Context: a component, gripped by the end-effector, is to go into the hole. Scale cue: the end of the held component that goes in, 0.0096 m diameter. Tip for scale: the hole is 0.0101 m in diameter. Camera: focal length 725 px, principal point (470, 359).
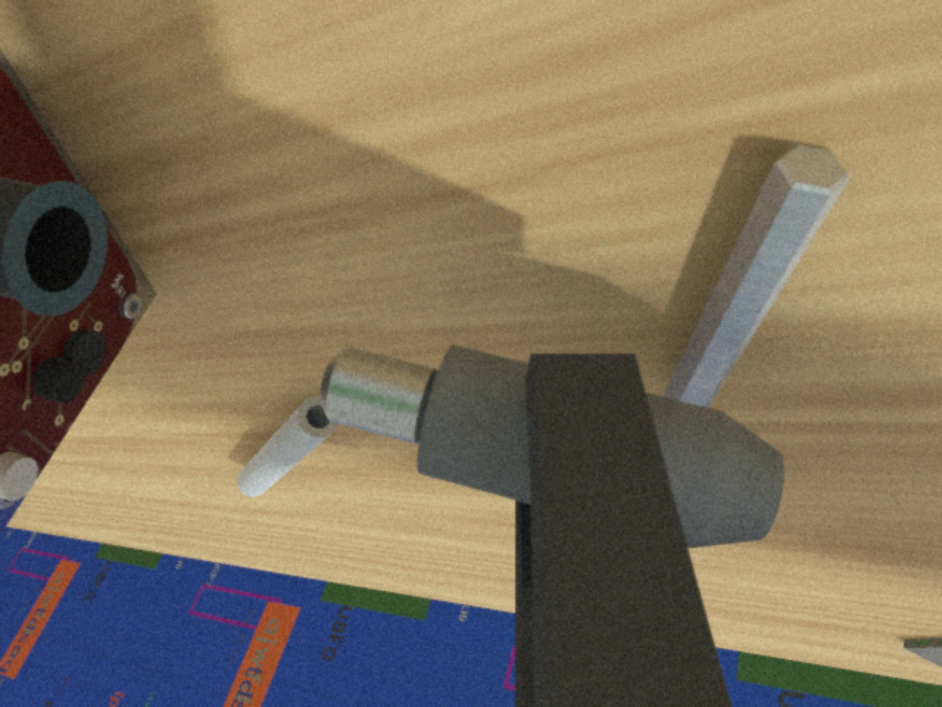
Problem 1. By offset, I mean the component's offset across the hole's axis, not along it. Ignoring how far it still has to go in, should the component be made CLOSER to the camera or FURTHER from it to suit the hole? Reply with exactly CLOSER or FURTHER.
CLOSER

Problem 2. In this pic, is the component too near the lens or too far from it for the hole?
Too far

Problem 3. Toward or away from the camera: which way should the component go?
Toward the camera

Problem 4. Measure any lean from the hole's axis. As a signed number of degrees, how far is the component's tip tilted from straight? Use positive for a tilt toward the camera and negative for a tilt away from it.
+2°

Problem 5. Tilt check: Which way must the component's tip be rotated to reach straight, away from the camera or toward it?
The tip must be rotated 2° away from the camera.

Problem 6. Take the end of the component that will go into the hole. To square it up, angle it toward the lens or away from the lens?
Away from the lens

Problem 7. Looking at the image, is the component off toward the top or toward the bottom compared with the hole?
It's off toward the bottom of the image.

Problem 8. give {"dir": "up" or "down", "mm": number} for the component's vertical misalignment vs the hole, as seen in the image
{"dir": "down", "mm": 8}
